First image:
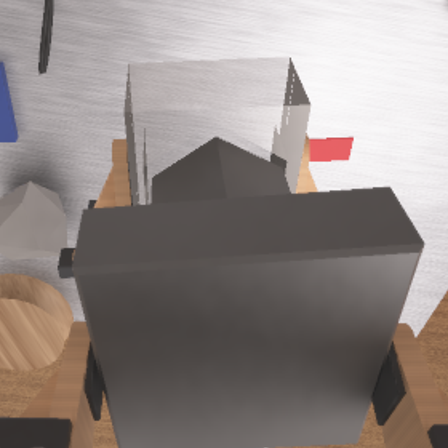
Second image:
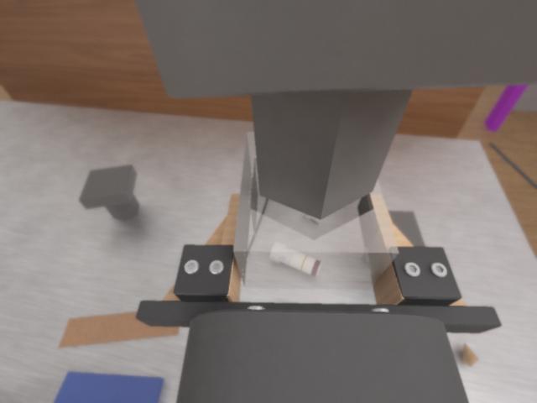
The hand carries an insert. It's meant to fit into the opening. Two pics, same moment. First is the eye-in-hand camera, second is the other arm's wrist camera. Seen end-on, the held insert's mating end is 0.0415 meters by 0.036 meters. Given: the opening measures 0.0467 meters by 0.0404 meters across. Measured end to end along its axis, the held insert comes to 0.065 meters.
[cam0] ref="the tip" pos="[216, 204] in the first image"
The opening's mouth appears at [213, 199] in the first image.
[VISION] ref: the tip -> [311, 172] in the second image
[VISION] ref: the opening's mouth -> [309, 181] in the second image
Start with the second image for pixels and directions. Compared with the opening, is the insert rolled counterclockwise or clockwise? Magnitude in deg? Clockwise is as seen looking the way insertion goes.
Counterclockwise, 2.6 degrees
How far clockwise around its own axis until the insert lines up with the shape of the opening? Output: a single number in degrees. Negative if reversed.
2.6
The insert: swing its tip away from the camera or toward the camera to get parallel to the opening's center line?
Away
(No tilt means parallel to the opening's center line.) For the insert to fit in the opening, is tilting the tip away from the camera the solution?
Yes
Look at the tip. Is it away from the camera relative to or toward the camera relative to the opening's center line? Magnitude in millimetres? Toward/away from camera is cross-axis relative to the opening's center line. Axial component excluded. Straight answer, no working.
Away, 1.0 mm
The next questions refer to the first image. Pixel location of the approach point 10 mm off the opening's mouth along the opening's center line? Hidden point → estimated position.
[215, 219]
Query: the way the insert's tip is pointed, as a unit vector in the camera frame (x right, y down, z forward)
[0.00, -0.71, 0.70]
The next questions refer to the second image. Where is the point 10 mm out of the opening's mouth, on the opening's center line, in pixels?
[312, 161]
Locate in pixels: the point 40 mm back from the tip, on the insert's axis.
[327, 48]
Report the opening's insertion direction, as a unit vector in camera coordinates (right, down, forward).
[0.03, 0.60, 0.80]
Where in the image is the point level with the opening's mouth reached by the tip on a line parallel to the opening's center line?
[310, 179]
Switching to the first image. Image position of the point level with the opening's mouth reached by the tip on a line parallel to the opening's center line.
[215, 196]
